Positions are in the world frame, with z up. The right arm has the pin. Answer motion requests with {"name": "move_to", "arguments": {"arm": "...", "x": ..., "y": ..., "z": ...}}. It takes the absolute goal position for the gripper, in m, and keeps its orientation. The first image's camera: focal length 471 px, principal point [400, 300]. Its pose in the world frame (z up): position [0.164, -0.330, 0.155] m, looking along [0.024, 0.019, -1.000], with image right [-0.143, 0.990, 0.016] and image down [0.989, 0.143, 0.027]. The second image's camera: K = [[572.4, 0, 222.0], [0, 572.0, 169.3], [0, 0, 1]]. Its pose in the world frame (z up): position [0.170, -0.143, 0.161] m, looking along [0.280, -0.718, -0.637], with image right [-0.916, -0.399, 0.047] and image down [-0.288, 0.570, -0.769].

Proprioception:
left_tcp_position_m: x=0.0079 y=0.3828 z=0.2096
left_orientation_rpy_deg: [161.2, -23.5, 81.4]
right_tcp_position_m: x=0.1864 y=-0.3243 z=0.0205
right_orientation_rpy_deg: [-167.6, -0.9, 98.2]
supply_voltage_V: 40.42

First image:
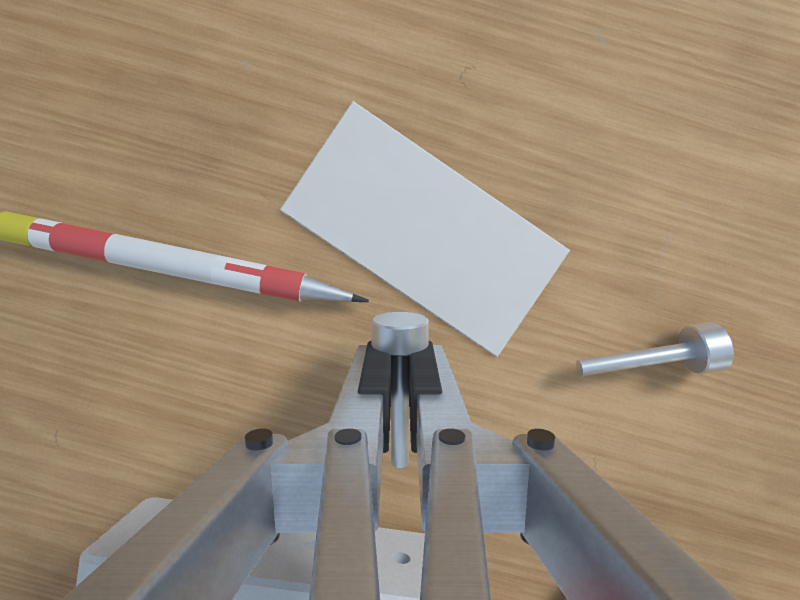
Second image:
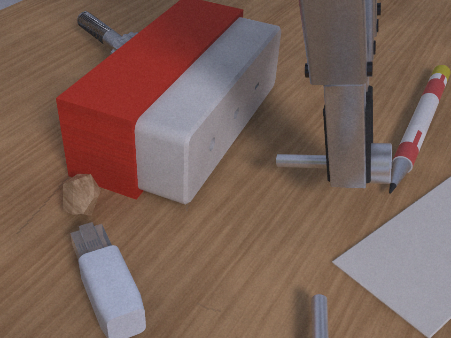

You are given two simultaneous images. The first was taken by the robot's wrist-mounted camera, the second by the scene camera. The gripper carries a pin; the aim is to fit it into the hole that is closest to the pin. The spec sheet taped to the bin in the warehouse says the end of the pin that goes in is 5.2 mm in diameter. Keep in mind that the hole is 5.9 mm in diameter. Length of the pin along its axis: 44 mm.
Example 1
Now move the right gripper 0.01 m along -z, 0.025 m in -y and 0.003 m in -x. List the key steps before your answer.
Now at x=0.1864 y=-0.3243 z=0.0205
Move by x=-0.0030 y=-0.0250 z=-0.0100
x: 0.1864 - 0.0030 = 0.1834
y: -0.3243 - 0.0250 = -0.3493
z: 0.0205 - 0.0100 = 0.0105
Answer: {"name": "move_to", "arguments": {"arm": "right", "x": 0.1834, "y": -0.3493, "z": 0.0105}}
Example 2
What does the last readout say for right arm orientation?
[-167.6, -0.9, 98.2]
